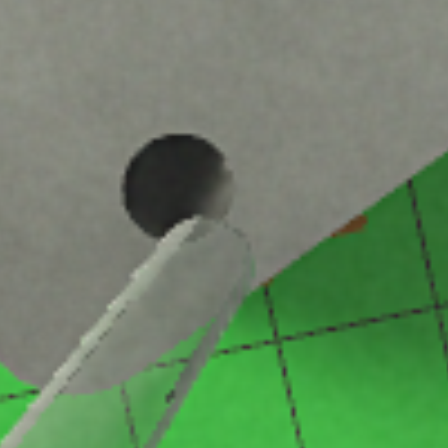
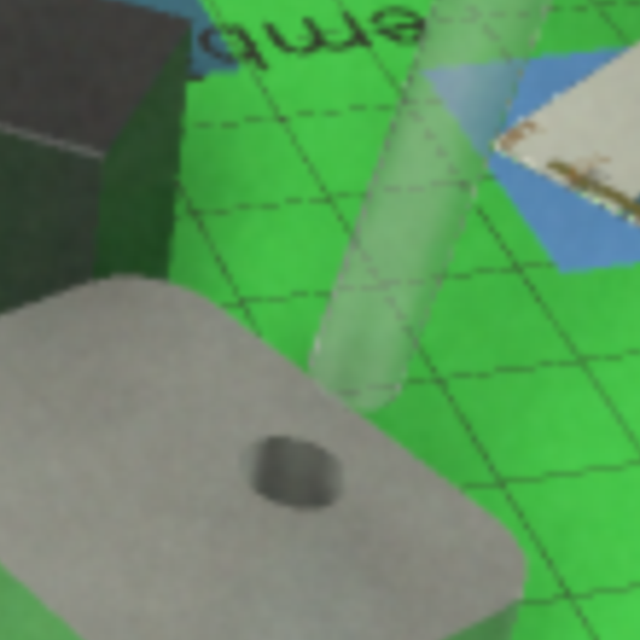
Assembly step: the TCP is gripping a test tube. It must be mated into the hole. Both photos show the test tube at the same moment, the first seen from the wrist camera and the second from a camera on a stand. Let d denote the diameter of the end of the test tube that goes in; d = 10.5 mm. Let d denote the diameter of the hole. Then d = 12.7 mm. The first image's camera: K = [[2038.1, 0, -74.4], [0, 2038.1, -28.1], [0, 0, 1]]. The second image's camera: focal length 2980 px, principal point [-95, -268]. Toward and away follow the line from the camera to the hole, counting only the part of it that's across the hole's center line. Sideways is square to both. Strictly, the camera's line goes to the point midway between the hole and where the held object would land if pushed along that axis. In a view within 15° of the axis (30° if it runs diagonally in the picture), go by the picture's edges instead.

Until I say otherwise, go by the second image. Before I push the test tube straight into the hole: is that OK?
Not yet. Tilt the test tube's rear end 5 degrees to the left and 18 degrees away from the viewer, pivoting on its tip. Shift the test tube 0.43 cm to the left and 0.29 cm toward the viewer. Then slide it straight in.
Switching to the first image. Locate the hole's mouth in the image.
[178, 188]
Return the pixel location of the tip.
[208, 262]
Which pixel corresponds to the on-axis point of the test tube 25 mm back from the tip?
[159, 333]
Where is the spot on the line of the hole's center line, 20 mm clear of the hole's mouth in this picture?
[201, 236]
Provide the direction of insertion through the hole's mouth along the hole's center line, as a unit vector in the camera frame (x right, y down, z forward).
[0.00, -0.14, 0.99]
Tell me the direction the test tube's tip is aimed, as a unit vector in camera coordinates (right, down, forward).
[0.32, -0.14, 0.94]
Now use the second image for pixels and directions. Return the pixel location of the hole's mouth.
[293, 472]
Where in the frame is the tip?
[353, 375]
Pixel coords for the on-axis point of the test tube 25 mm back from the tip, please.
[404, 237]
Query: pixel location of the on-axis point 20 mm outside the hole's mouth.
[323, 326]
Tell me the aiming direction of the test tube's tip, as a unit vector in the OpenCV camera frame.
[-0.12, 0.73, 0.67]
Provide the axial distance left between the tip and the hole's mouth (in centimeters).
1.26
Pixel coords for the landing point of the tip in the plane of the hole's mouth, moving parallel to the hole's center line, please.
[334, 466]
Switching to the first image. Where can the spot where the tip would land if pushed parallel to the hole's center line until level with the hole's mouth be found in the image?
[192, 230]
